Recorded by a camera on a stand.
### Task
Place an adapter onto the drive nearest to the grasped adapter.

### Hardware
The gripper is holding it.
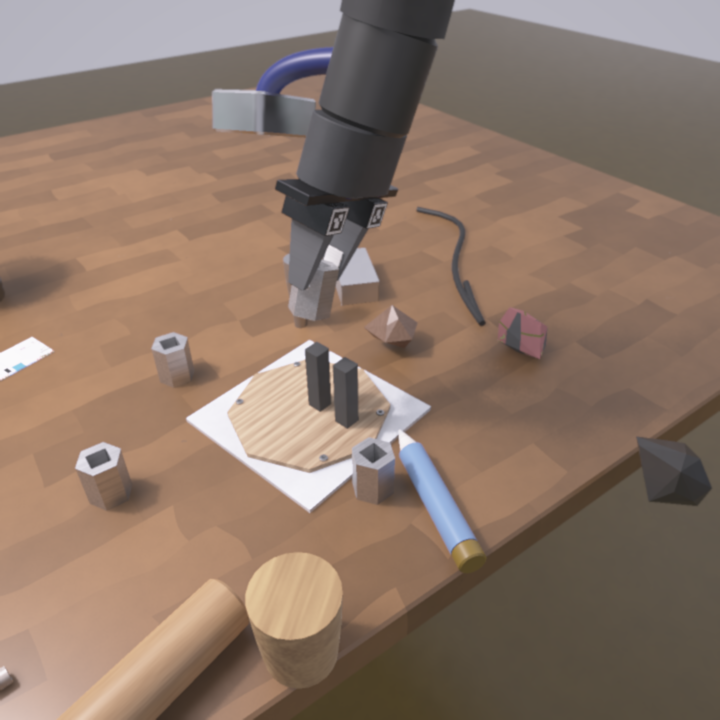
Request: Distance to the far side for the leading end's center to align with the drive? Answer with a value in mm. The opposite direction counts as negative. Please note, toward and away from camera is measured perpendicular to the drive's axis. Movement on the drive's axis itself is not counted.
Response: +4
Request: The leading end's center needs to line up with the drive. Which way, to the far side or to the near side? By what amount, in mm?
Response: 4 mm to the far side
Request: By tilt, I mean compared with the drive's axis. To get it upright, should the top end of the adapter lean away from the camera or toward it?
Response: toward
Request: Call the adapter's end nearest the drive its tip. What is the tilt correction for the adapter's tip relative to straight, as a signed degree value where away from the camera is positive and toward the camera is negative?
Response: +13°
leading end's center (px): [308, 312]
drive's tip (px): [316, 348]
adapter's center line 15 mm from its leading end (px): [312, 291]
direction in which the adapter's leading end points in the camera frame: [-0.20, 0.89, 0.40]
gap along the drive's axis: 33 mm
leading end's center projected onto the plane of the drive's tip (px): [311, 353]
